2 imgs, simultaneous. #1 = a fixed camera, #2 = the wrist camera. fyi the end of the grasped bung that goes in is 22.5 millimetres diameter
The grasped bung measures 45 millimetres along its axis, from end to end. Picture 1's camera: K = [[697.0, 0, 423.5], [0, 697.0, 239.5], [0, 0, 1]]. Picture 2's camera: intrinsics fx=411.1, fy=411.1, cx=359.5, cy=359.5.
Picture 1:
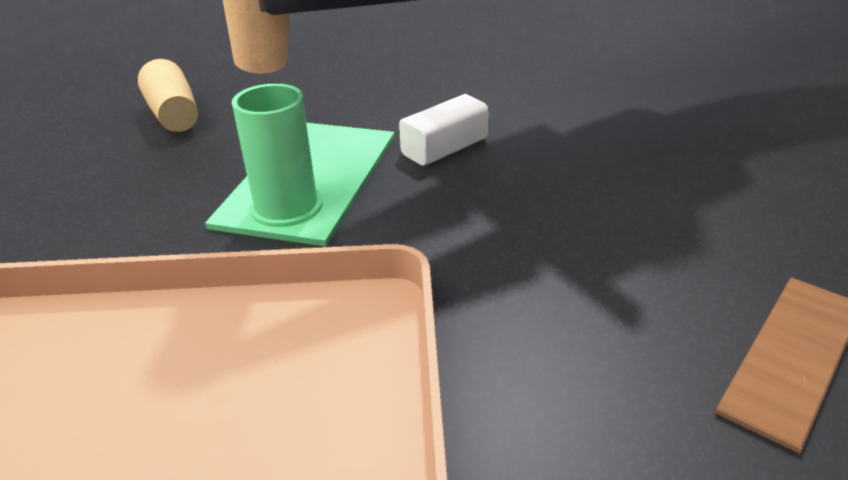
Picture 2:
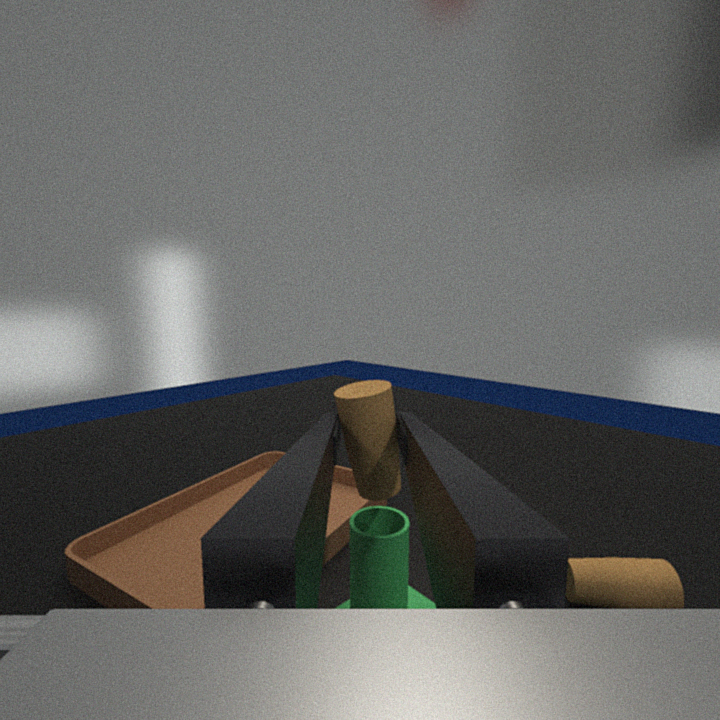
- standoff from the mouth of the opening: 15 mm
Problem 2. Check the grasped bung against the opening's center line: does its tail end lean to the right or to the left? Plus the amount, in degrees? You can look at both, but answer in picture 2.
left, 9°
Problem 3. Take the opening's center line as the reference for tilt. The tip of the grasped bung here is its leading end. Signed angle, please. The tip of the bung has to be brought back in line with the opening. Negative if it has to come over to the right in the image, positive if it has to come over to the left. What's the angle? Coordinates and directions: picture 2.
9°
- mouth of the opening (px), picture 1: (267, 98)
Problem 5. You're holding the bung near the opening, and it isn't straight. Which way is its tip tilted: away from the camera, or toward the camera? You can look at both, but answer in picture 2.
away
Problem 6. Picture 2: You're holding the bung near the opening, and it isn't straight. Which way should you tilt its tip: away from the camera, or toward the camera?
toward
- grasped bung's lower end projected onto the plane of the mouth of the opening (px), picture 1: (267, 98)
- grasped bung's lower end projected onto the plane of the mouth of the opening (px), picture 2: (379, 520)
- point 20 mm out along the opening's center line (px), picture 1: (258, 46)
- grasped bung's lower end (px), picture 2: (379, 488)
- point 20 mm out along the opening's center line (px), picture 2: (379, 477)
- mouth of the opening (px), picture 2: (379, 520)
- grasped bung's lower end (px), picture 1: (260, 60)
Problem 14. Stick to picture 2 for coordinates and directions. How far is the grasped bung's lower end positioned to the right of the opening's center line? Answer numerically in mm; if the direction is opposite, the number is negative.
0
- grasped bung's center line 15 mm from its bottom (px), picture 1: (258, 20)
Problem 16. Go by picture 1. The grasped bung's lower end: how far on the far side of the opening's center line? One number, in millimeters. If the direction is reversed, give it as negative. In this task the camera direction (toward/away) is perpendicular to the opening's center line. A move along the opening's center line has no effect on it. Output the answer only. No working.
0
